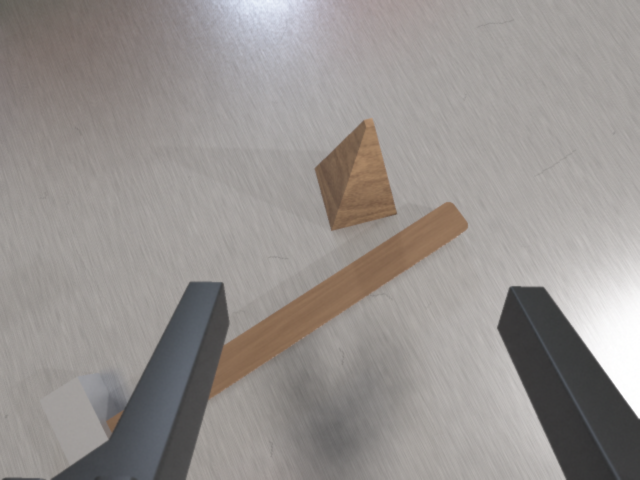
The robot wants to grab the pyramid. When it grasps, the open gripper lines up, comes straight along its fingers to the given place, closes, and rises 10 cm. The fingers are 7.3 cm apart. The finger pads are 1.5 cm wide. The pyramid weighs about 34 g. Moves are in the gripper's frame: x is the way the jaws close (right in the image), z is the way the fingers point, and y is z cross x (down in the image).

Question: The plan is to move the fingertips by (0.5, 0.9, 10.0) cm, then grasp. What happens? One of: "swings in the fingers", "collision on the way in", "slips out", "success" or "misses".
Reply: misses

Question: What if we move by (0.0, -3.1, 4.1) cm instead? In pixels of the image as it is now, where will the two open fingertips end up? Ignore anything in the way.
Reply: (242, 139) and (480, 141)

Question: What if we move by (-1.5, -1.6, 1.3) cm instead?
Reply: (175, 228) and (444, 232)
